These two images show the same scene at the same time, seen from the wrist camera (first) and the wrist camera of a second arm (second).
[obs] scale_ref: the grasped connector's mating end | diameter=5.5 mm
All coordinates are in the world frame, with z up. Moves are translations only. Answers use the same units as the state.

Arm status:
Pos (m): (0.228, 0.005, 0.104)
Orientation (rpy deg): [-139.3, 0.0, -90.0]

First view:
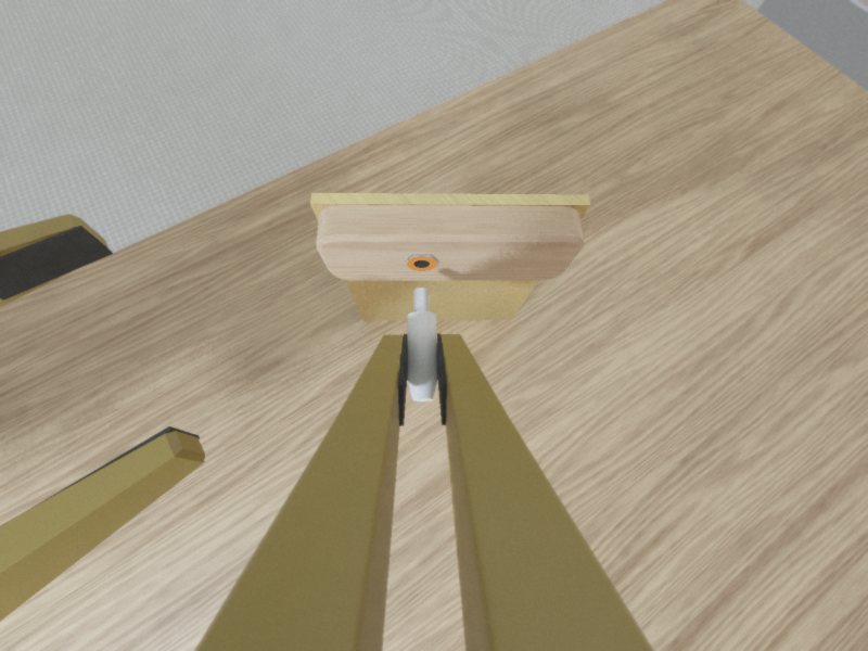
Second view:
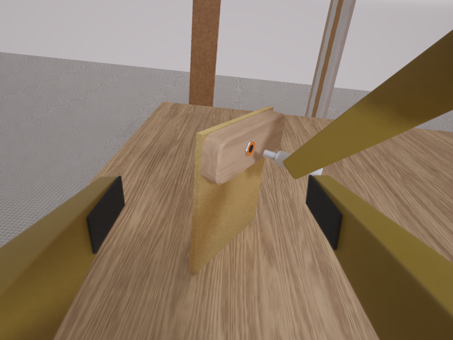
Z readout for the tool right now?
0.104 m
